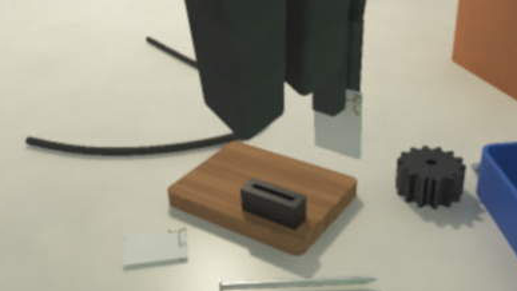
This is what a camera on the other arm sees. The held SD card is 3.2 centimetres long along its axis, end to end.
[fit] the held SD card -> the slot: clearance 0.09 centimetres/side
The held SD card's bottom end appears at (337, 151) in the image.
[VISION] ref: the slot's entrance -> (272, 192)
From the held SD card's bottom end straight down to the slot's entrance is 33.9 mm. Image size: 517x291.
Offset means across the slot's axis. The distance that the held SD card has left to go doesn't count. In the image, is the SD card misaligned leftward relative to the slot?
No
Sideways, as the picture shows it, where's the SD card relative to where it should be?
Too far right
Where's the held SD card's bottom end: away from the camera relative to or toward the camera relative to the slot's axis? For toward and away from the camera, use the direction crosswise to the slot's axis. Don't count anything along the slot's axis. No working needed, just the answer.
Toward
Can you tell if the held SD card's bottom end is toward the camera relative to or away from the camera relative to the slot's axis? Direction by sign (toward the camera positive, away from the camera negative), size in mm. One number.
17
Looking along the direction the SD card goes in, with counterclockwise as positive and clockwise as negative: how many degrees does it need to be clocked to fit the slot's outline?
5°
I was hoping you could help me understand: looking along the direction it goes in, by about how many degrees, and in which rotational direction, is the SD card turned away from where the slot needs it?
5° clockwise
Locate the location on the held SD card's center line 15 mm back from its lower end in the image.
(337, 122)
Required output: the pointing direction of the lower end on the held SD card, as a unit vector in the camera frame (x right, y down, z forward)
[0.05, 0.89, 0.45]
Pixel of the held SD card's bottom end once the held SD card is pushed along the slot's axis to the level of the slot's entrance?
(336, 211)
